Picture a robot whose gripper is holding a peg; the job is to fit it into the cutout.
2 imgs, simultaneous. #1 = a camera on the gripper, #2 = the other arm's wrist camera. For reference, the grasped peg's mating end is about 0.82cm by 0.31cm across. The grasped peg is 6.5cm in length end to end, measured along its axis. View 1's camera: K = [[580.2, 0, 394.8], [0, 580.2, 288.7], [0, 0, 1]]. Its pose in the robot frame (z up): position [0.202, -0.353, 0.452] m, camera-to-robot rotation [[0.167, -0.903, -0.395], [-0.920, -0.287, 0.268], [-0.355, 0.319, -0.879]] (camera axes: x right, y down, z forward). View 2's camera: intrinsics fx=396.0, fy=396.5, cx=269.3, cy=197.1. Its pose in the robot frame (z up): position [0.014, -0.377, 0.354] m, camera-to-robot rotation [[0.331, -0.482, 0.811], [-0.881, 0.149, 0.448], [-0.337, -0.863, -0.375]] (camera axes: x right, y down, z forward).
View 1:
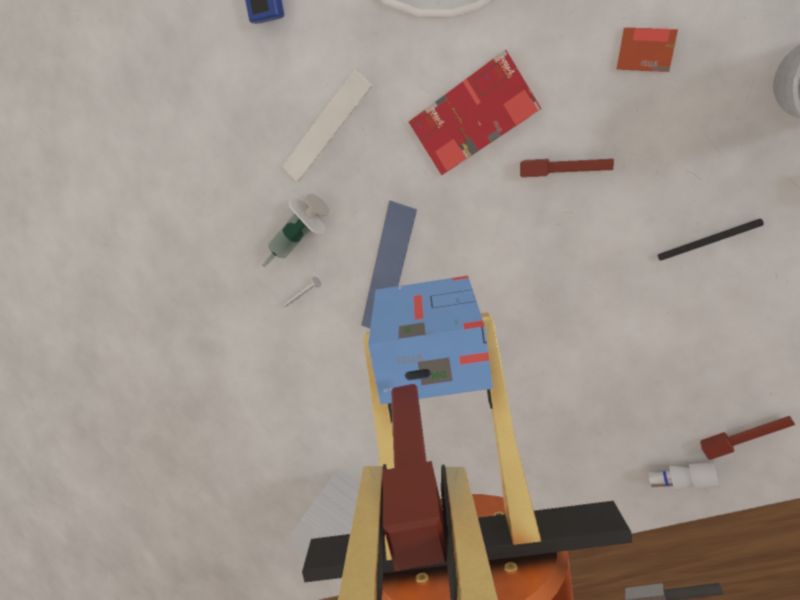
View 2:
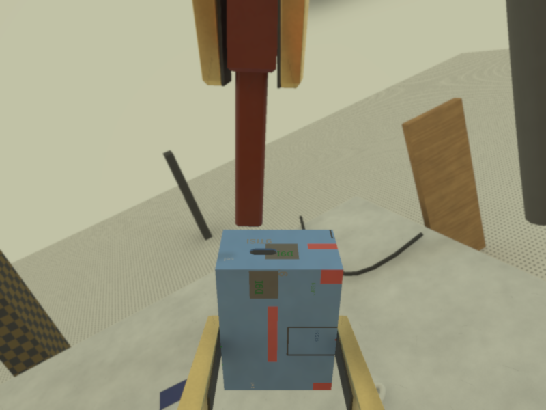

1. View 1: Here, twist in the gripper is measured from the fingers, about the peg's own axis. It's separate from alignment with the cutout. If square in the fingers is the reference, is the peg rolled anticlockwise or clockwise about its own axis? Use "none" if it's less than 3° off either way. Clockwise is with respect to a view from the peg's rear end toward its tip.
anticlockwise
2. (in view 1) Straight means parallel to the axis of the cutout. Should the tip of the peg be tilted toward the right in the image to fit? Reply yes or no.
yes
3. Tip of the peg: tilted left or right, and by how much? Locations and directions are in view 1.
Left by 2.3°
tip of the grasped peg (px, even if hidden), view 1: [404, 389]
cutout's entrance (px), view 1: [417, 374]
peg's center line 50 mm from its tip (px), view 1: [413, 497]
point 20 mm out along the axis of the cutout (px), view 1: [419, 407]
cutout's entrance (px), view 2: [263, 251]
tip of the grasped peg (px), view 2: [248, 225]
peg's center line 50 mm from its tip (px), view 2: [252, 47]
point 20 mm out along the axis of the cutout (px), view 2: [262, 193]
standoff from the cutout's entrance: 9.2 mm
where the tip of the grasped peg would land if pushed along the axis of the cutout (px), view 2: [249, 250]
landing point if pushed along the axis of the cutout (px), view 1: [404, 374]
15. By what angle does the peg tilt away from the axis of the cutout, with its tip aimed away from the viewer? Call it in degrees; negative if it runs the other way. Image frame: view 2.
0.0
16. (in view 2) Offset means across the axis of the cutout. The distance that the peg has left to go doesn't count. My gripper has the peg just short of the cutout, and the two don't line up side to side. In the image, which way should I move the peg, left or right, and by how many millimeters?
Right, 4.3 mm
